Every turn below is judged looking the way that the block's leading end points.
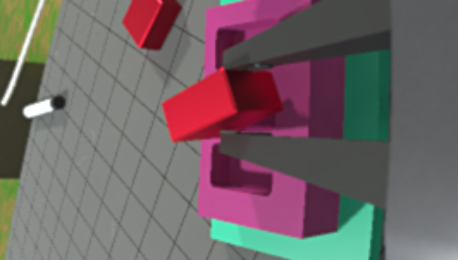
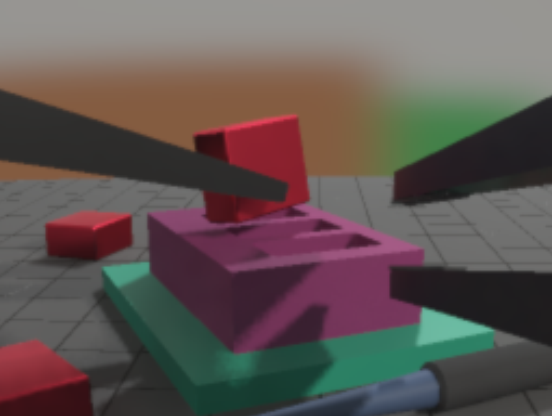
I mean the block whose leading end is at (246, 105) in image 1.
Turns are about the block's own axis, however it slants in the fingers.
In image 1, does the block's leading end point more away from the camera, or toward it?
Away
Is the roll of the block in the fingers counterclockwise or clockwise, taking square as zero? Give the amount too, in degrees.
Counterclockwise, 21°
